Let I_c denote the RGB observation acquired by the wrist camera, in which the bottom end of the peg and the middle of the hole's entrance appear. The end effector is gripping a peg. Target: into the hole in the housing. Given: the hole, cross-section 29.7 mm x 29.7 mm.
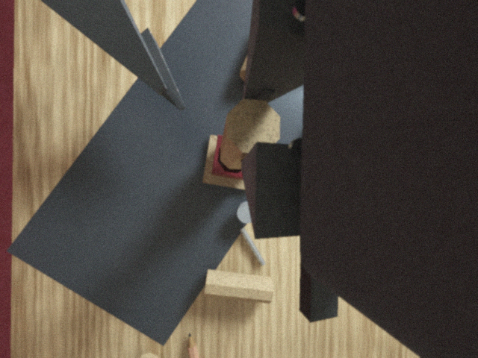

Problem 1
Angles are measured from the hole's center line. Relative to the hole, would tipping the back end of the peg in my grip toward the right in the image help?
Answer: No
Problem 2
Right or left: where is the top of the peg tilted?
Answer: right
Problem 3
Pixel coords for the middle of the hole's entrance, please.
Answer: (233, 156)
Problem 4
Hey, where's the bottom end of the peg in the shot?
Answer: (235, 154)
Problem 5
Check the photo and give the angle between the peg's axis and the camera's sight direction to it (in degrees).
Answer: 12°
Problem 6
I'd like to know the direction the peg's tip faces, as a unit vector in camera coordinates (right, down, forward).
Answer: [-0.13, 0.03, 0.99]
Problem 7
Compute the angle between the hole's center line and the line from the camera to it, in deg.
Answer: 9°
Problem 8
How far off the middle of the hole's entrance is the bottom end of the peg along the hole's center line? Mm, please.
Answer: Hard to tell from nearly end-on: probably 0 to 19 mm. A side view would settle it.
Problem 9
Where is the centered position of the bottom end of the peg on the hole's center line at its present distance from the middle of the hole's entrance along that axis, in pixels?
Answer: (234, 154)
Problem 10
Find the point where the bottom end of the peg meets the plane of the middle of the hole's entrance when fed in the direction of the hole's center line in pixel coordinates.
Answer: (233, 156)
